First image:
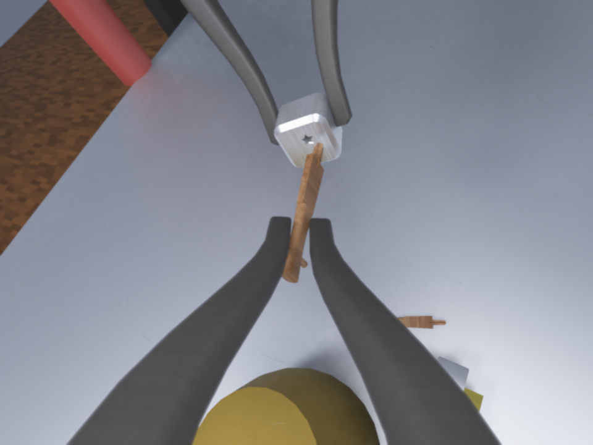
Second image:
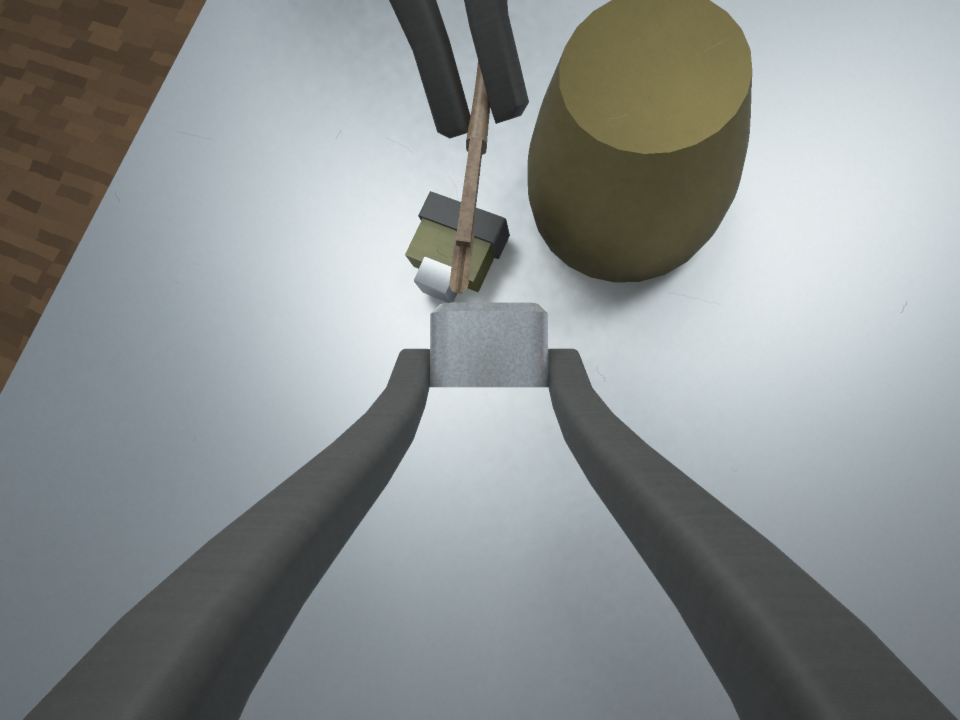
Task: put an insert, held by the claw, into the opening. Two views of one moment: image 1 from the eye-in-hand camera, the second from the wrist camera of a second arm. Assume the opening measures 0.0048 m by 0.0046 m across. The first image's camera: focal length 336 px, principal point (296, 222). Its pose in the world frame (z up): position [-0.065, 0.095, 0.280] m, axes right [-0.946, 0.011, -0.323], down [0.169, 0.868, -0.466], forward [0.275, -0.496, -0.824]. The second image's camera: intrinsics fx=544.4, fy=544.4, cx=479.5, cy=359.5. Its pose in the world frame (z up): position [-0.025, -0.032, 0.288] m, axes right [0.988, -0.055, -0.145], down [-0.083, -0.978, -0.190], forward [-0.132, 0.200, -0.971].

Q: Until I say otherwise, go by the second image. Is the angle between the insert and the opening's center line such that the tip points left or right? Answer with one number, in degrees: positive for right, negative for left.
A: -7.1
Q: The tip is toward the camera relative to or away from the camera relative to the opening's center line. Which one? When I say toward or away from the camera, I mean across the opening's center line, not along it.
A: Away
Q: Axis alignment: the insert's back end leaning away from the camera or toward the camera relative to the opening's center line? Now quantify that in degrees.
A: Away, 2.0 deg
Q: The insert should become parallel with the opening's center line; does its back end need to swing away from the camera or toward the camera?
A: Toward
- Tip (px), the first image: (319, 144)
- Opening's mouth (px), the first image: (307, 139)
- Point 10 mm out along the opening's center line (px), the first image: (305, 156)
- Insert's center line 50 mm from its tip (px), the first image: (293, 258)
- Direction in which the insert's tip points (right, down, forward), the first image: [0.20, -0.84, 0.51]
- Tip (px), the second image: (457, 292)
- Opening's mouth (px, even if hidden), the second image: (482, 307)
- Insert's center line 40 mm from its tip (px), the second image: (481, 106)
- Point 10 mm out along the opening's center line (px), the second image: (482, 258)
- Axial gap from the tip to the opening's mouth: 3.4 mm
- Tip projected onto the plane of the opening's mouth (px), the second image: (457, 308)
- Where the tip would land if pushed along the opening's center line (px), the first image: (320, 138)
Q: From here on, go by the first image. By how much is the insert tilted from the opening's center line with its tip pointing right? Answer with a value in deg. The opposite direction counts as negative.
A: +5.1
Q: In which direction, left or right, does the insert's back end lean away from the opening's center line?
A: Left
